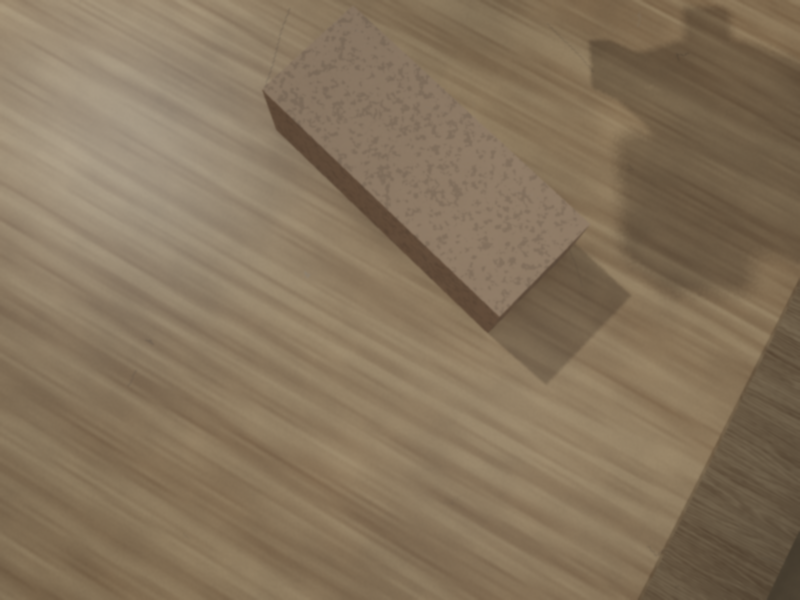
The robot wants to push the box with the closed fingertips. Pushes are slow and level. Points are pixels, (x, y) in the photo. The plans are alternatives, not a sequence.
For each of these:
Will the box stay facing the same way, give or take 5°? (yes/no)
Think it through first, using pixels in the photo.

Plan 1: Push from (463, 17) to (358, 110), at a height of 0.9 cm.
Center of mass: (422, 173)
Looking along the push, its line passes 4.4 cm right of the center of mass.
Pushing on the right turns it counterclockwise.
Answer: no

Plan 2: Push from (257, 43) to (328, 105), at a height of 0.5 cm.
Center of mass: (422, 173)
Looking along the push, its line passes 0.1 cm left of the center of mass.
That leaves almost no lever to turn it.
Answer: yes

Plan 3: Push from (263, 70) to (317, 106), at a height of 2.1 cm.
Center of mass: (422, 173)
The line of the push goes through the center of mass.
That leaves almost no lever to turn it.
Answer: yes
